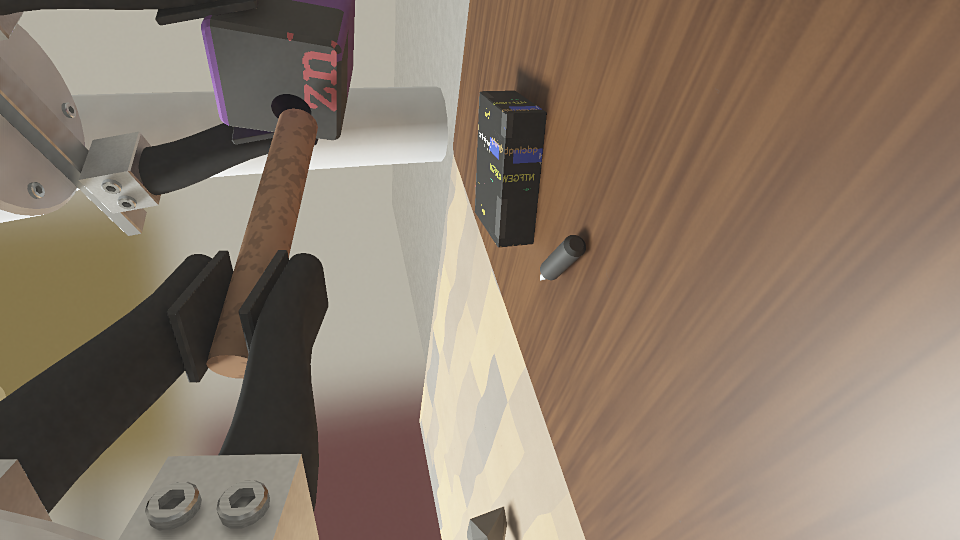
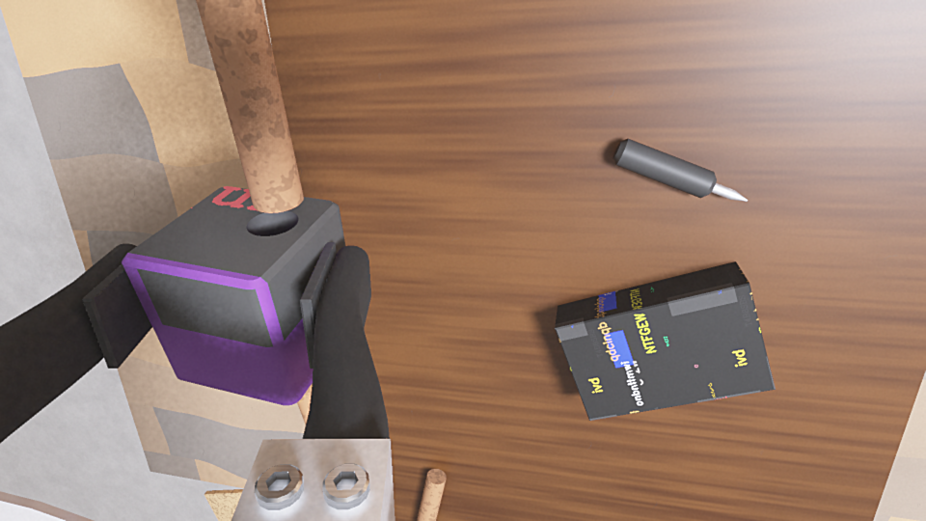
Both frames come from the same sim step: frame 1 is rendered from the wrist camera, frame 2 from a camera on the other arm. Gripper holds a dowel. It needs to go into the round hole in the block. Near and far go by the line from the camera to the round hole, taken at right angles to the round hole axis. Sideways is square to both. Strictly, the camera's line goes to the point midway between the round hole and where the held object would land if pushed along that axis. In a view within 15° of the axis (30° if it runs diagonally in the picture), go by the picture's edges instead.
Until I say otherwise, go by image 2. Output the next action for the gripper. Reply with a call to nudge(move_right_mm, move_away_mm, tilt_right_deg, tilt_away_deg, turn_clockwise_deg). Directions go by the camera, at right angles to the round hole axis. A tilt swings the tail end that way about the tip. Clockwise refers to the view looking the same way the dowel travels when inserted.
nudge(-2.4, -1.4, 0, 0, 0)

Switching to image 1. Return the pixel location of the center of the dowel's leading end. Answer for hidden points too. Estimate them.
(298, 124)

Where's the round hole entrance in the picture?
(291, 110)

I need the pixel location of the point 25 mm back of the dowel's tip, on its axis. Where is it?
(282, 185)

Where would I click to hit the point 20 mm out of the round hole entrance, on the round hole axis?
(278, 156)

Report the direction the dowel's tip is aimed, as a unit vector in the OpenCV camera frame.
[-0.03, -0.81, 0.59]

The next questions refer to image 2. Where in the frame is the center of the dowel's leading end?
(278, 200)

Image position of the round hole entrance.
(272, 222)

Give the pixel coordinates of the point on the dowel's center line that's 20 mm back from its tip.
(257, 114)

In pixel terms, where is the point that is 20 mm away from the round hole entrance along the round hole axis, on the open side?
(251, 139)

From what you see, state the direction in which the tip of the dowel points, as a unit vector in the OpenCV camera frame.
[0.01, 0.81, 0.58]

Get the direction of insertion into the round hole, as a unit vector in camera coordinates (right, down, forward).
[0.01, 0.81, 0.58]

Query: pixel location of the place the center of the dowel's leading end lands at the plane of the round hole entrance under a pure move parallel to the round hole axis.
(282, 217)

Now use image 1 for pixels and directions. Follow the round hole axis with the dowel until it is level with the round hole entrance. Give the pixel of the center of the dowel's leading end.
(300, 114)
